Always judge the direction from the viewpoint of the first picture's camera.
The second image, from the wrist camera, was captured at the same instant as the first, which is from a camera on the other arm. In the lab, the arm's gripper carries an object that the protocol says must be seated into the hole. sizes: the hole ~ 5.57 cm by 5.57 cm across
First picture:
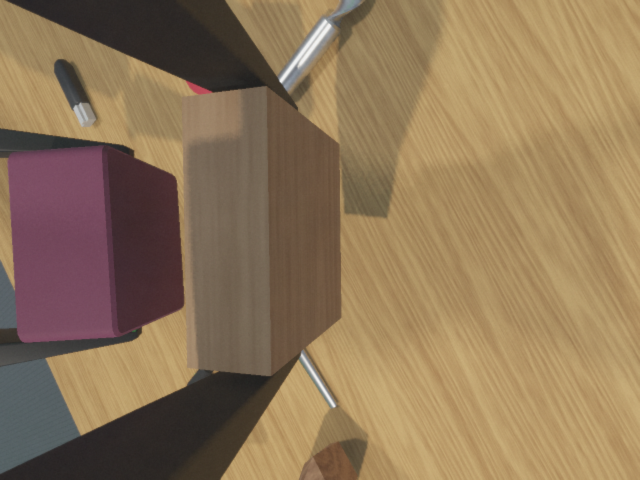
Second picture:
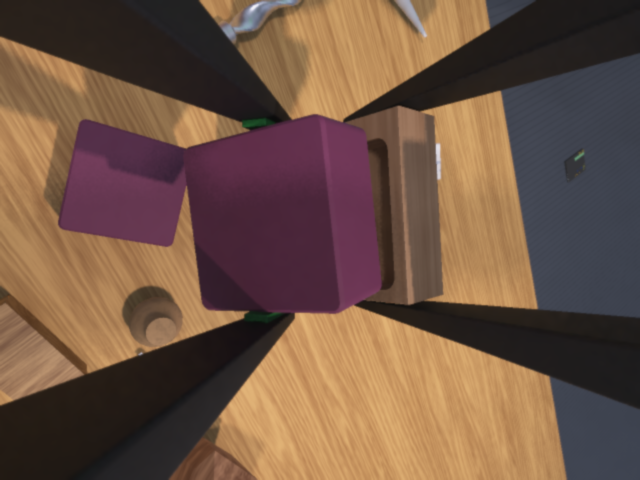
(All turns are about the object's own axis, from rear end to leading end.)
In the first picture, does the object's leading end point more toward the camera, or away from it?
toward

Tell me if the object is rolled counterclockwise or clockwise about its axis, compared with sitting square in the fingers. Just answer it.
clockwise

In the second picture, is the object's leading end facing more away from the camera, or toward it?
away
